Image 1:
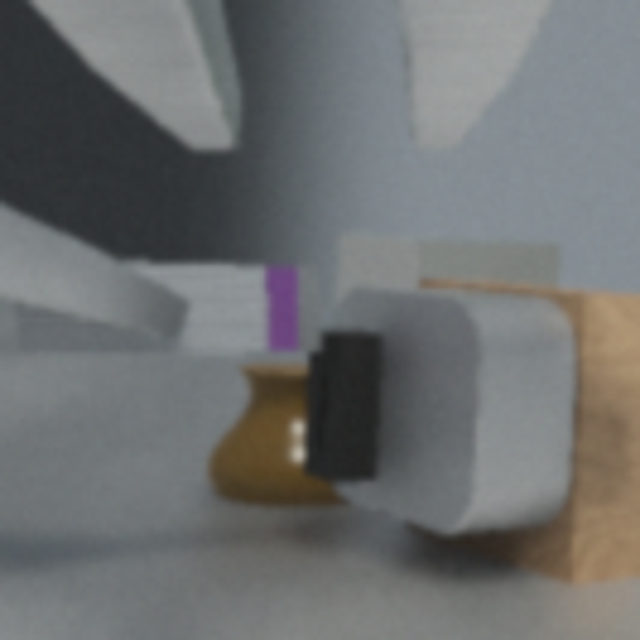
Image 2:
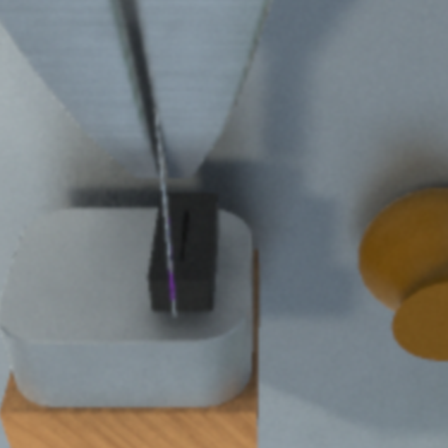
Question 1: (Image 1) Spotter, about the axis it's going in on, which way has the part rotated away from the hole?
Counterclockwise
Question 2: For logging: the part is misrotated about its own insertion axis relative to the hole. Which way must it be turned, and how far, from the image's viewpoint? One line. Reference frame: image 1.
clockwise 8 degrees
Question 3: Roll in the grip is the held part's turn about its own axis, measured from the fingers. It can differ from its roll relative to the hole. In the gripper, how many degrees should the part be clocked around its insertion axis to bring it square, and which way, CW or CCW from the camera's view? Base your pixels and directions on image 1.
8° CW
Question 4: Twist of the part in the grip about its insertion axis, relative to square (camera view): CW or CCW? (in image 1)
CCW
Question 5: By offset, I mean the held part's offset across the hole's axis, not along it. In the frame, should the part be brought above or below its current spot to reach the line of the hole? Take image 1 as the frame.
Below
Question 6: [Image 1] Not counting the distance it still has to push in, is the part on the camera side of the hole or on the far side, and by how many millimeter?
On the camera side, 2.3 mm.
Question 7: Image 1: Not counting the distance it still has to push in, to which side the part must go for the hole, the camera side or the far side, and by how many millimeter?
To the far side, 2.3 mm.
